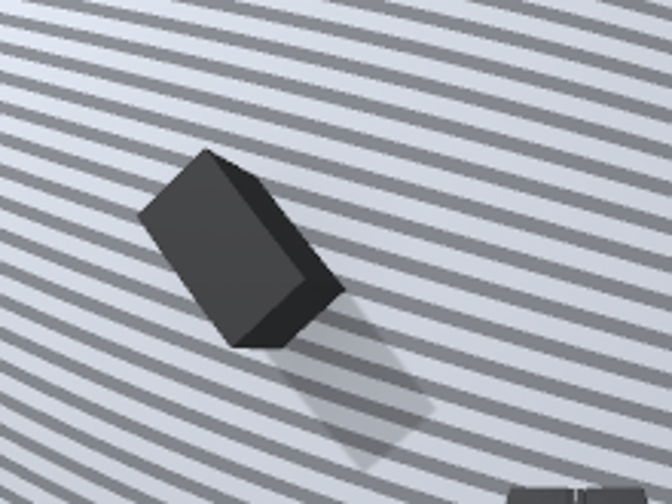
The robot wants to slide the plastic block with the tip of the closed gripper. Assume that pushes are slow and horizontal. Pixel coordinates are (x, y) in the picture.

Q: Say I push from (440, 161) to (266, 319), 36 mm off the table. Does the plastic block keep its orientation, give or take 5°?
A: No
